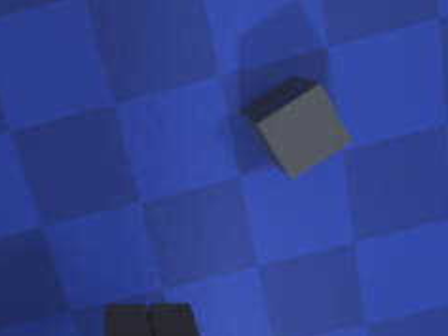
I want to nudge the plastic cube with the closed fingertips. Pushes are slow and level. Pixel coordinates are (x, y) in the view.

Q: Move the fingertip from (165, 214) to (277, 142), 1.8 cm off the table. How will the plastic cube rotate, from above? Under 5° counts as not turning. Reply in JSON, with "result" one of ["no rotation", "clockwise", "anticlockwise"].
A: {"result": "no rotation"}
